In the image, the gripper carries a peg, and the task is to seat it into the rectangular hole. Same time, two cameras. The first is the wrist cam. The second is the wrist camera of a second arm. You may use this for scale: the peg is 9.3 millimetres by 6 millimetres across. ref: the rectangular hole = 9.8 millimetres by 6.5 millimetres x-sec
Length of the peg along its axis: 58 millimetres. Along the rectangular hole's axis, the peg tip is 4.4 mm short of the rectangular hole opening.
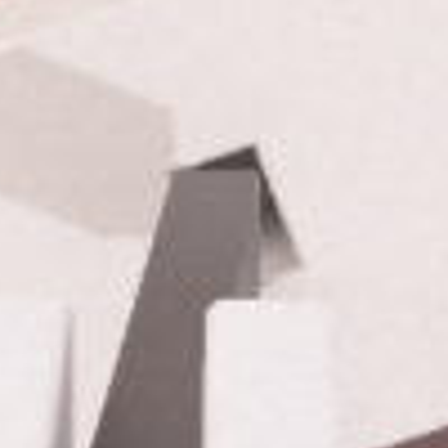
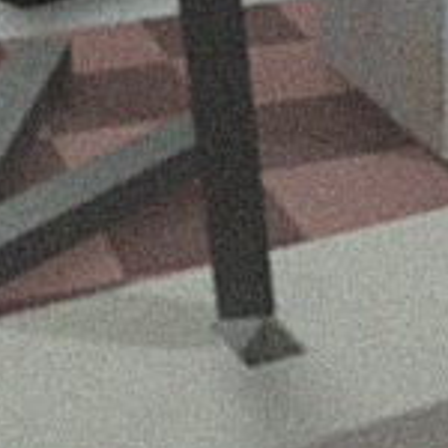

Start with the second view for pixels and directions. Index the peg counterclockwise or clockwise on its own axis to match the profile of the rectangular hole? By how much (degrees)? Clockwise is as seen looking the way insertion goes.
21° counterclockwise
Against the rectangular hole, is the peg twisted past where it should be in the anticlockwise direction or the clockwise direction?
clockwise
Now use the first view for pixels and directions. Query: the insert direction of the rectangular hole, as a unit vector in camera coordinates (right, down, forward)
[0.04, -0.18, 0.98]
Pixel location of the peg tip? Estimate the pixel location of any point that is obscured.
(217, 230)
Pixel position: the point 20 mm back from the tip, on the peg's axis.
(190, 341)
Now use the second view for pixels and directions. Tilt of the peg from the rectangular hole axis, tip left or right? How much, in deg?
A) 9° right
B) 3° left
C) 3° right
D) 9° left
C
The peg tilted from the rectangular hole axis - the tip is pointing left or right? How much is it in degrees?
3° right
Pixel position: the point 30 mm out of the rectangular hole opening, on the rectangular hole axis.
(244, 68)
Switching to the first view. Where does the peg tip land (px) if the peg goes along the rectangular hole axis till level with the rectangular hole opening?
(218, 211)
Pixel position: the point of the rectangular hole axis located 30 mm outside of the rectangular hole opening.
(224, 378)
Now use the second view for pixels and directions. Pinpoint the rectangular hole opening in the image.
(258, 338)
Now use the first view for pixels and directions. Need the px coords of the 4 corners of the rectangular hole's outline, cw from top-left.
(168, 175), (253, 145), (301, 268), (216, 298)
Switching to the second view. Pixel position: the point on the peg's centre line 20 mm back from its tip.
(224, 123)
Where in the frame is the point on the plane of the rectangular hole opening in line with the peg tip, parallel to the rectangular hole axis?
(247, 335)
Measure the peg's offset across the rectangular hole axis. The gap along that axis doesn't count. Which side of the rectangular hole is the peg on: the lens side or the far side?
the far side
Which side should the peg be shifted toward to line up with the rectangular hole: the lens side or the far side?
the lens side
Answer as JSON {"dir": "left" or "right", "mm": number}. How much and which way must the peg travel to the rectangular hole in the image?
{"dir": "right", "mm": 1}
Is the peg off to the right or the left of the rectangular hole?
It's off to the left.
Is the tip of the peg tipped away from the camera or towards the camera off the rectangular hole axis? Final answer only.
Away
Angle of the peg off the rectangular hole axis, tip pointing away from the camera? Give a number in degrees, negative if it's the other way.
2
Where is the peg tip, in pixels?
(245, 298)
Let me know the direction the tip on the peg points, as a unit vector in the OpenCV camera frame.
[0.10, 0.89, 0.44]
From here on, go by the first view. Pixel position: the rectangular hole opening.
(235, 222)
